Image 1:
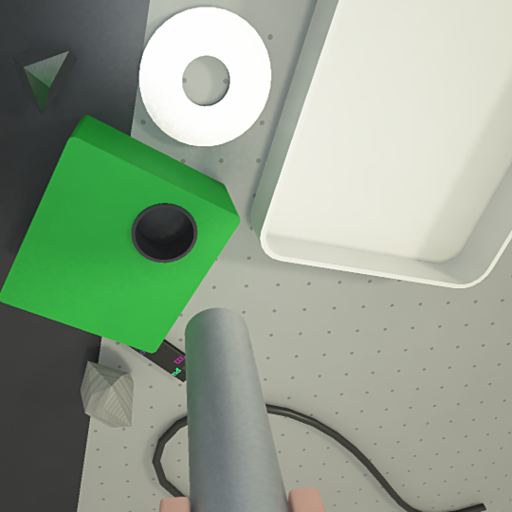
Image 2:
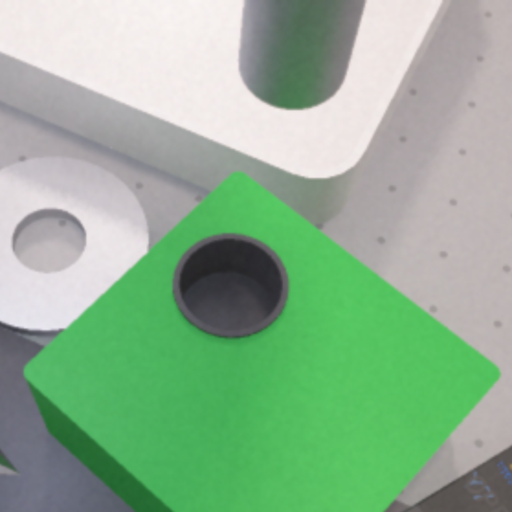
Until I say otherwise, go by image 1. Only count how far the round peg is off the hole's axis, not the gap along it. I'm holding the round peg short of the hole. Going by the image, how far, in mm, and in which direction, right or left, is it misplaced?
12.4 mm, right

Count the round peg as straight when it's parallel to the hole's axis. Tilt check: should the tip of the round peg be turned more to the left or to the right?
left

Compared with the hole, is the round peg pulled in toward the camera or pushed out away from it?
Pushed out

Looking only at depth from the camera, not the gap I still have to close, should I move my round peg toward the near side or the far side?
Toward the near side.
